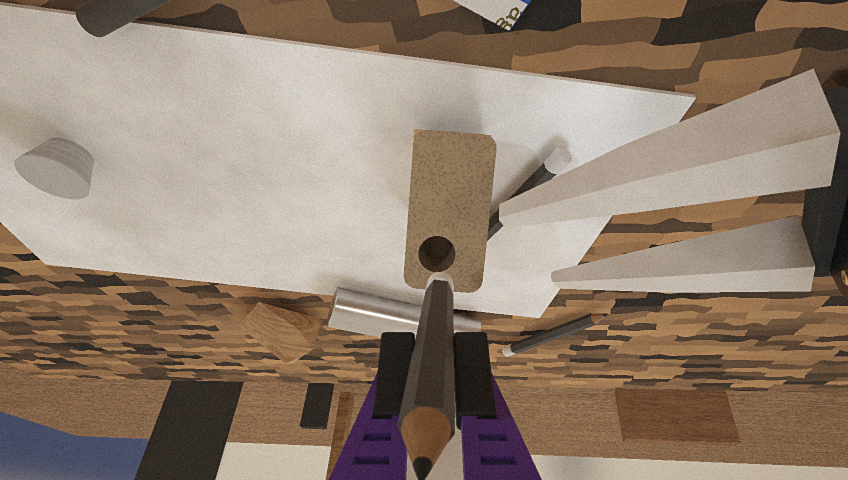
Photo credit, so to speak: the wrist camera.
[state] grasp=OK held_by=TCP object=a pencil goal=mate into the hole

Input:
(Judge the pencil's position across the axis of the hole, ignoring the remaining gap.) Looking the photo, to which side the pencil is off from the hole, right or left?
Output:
Right

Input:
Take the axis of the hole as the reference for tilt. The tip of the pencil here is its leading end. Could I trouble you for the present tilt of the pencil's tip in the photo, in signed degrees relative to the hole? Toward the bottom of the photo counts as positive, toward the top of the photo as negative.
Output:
+2°

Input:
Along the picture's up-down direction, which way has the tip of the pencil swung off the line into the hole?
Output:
Downward

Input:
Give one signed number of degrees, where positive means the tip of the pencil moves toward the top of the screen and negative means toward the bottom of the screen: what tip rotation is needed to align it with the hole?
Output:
2

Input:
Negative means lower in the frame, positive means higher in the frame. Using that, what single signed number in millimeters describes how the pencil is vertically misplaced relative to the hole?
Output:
-4.8 mm

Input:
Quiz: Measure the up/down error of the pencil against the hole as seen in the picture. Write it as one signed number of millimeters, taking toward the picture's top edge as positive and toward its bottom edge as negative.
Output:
-4.8 mm

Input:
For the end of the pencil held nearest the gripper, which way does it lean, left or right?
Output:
left

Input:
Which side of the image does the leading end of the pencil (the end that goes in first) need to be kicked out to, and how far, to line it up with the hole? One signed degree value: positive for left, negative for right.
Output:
2°
